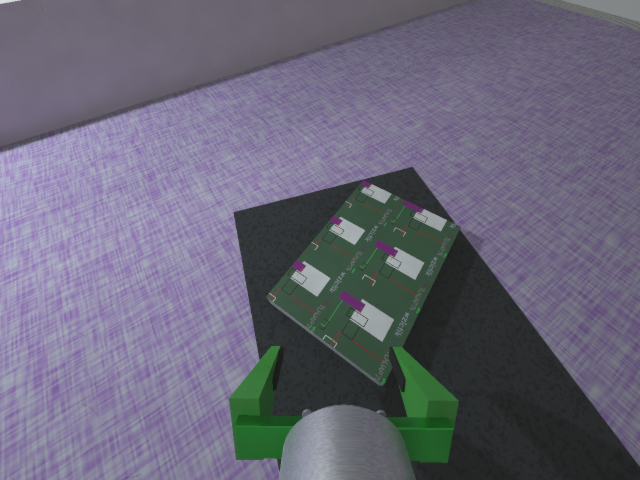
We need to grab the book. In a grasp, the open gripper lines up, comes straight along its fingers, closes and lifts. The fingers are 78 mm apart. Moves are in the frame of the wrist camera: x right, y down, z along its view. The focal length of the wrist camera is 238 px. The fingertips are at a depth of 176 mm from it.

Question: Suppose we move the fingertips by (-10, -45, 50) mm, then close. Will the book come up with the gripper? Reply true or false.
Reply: false

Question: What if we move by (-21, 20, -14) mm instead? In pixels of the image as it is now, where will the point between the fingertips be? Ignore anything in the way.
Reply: (306, 389)

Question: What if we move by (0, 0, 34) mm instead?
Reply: (333, 333)

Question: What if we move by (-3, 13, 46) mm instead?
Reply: (329, 342)
